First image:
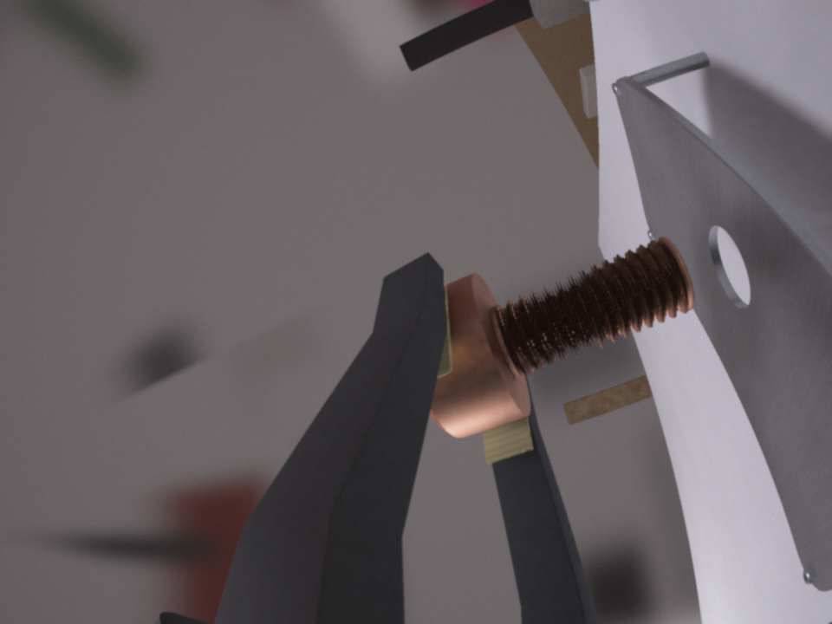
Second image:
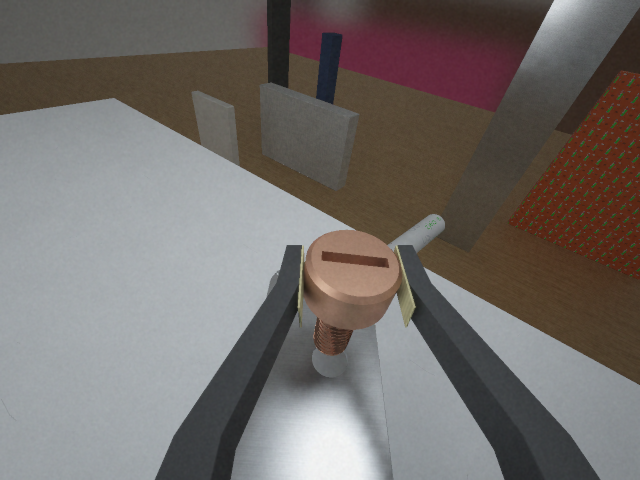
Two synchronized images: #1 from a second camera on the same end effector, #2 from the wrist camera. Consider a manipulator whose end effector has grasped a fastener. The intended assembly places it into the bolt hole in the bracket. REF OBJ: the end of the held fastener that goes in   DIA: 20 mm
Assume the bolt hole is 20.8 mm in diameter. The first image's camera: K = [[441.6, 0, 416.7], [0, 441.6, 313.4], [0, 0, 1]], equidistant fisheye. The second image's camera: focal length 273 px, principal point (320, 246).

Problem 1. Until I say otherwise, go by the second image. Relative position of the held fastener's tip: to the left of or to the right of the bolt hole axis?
left

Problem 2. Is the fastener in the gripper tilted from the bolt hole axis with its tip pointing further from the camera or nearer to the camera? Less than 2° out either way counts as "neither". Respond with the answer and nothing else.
neither

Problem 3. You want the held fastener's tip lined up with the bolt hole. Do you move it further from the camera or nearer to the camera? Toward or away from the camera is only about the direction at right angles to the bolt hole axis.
nearer
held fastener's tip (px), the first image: (678, 272)
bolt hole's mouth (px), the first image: (728, 267)
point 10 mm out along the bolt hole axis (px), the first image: (693, 282)
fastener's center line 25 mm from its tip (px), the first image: (586, 310)
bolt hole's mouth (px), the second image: (329, 358)
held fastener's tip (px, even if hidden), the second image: (330, 339)
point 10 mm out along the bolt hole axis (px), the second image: (332, 350)
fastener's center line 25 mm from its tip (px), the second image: (337, 315)
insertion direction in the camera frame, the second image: [-0.11, 0.72, 0.69]
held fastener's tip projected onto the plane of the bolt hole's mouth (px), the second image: (327, 348)
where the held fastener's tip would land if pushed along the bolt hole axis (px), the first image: (717, 256)

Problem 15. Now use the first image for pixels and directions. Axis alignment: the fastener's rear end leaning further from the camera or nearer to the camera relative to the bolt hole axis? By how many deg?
nearer, 1°

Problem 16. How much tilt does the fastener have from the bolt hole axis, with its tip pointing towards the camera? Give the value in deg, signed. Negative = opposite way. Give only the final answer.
-1
